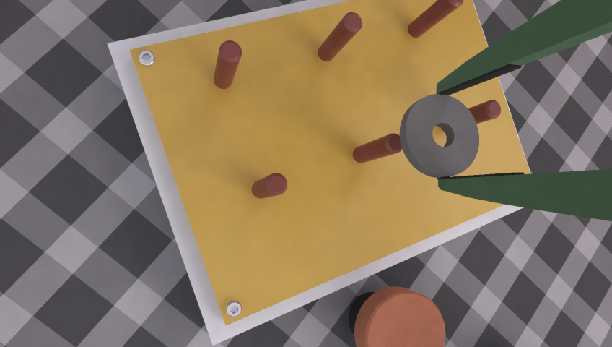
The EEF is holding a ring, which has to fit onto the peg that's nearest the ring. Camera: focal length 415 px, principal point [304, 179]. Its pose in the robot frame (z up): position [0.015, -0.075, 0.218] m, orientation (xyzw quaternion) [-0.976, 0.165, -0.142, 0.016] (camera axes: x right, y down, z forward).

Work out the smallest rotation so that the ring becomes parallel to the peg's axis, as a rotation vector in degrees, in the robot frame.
[2, -1, 0]

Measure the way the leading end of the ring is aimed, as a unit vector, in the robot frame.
[-0.02, -0.04, -1.00]

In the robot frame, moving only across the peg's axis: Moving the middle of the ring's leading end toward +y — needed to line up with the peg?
Yes

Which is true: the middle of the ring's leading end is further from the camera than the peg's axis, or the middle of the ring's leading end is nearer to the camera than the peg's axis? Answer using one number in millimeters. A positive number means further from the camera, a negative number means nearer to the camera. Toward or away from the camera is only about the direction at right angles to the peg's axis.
11

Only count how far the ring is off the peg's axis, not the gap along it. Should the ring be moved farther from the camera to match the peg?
No

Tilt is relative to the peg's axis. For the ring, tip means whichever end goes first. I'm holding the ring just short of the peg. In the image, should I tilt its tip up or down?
Up

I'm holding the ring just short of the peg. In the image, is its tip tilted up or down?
Down

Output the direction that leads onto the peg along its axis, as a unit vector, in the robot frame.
[0.00, 0.00, -1.00]

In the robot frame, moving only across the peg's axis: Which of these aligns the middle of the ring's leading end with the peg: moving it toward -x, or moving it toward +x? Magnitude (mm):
11 mm -x
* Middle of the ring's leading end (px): [435, 137]
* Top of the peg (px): [395, 142]
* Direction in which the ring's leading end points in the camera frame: [-0.27, 0.12, 0.95]
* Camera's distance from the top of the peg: 17.0 cm
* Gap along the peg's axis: 10 mm
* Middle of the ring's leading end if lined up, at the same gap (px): [408, 138]
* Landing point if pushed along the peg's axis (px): [421, 142]
